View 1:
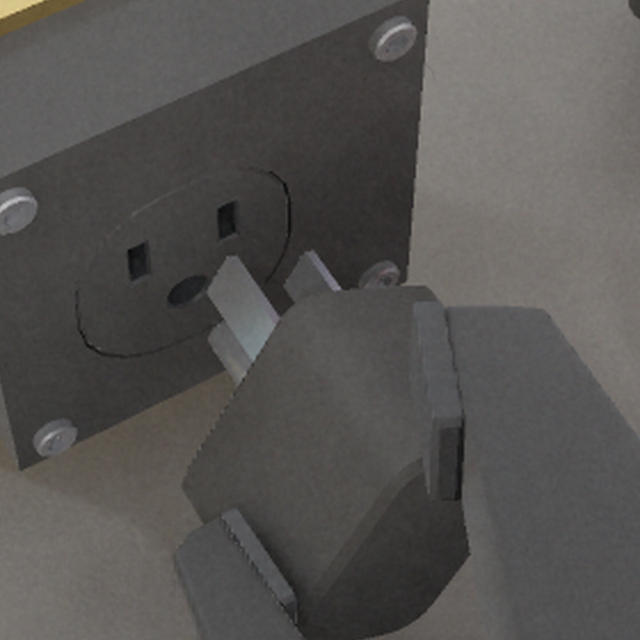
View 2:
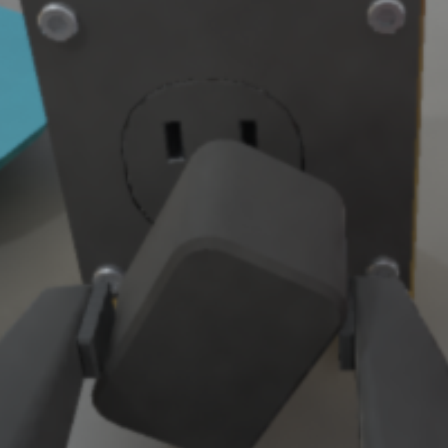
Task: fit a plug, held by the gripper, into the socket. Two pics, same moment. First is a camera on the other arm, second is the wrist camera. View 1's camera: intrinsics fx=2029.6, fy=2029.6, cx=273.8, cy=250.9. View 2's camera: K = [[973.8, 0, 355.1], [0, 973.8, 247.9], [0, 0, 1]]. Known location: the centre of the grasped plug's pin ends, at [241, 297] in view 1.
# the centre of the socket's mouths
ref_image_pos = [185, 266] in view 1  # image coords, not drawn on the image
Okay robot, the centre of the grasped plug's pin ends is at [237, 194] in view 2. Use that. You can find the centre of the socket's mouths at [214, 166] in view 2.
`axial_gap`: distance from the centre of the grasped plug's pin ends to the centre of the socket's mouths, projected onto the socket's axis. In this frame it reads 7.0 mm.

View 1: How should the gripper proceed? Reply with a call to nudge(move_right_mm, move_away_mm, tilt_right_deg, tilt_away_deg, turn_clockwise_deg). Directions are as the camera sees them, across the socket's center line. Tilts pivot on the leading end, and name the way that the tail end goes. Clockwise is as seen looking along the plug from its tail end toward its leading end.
nudge(-3.6, -2.5, 0, 1, -31)
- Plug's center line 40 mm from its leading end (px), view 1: [407, 540]
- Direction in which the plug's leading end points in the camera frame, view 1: [-0.49, -0.70, 0.52]
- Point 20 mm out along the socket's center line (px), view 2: [204, 234]
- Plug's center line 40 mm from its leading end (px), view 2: [216, 354]
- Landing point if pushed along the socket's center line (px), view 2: [239, 172]
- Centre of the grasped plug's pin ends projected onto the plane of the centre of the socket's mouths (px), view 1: [215, 258]
